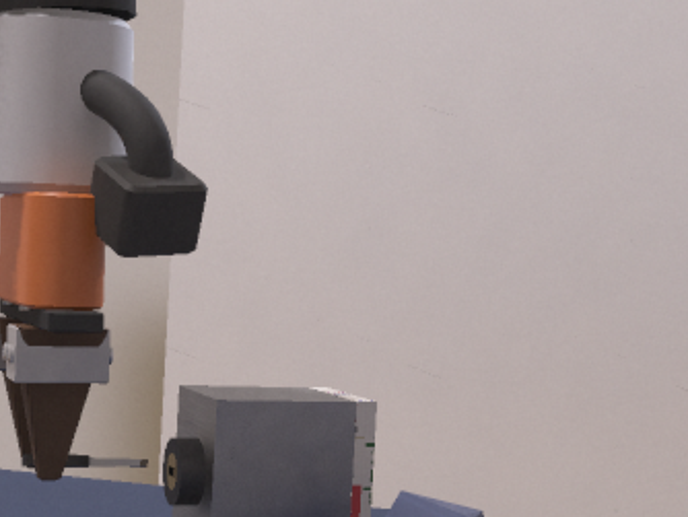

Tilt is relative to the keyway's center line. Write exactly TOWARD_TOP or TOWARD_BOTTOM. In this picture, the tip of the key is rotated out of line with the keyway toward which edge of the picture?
TOWARD_BOTTOM
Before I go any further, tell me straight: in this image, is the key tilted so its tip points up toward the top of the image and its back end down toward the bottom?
No
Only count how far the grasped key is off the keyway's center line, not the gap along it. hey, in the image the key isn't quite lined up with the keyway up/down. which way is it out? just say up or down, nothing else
up
